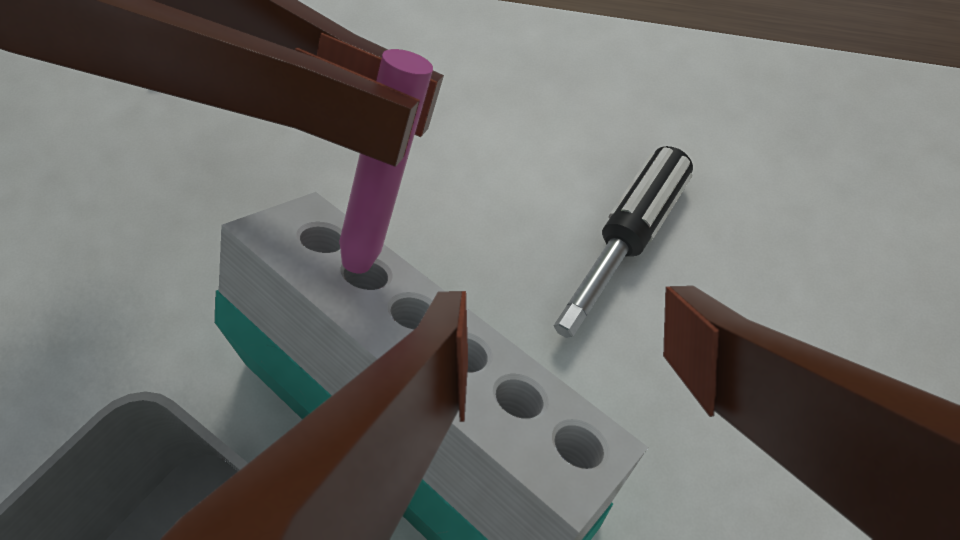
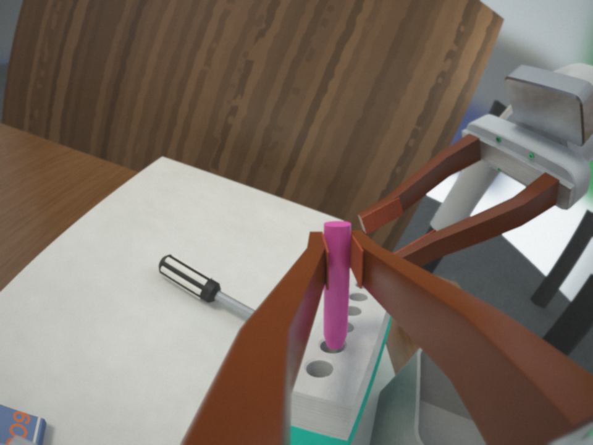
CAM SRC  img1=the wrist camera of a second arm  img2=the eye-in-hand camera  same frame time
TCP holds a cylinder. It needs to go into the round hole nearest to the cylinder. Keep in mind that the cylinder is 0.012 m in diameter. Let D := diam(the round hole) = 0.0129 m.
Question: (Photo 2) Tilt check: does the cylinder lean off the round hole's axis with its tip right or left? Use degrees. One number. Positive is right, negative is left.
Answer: 1
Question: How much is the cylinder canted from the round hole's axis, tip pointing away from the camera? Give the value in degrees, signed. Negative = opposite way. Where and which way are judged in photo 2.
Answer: -2
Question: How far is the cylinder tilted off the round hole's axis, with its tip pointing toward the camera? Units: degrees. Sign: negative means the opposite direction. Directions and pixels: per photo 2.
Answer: 2
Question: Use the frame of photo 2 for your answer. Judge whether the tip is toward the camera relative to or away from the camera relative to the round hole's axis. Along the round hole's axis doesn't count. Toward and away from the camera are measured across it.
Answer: toward
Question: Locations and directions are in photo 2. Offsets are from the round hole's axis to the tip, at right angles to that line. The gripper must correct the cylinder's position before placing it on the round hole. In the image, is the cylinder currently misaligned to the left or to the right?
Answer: To the right
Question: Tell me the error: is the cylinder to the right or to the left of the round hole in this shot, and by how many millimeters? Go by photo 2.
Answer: To the right, 1.3 millimeters
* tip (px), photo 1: (356, 263)
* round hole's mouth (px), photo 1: (366, 272)
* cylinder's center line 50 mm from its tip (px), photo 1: (395, 109)
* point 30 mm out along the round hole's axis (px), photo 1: (385, 186)
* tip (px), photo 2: (334, 344)
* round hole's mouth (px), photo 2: (332, 344)
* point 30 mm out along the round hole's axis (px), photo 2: (334, 294)
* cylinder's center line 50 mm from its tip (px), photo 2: (337, 251)
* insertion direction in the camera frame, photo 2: [0.02, 0.97, 0.25]
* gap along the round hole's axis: 2.3 mm
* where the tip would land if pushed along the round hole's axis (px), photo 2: (334, 348)
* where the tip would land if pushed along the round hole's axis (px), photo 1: (354, 269)
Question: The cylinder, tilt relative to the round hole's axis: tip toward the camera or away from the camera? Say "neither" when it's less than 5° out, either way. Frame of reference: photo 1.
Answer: neither
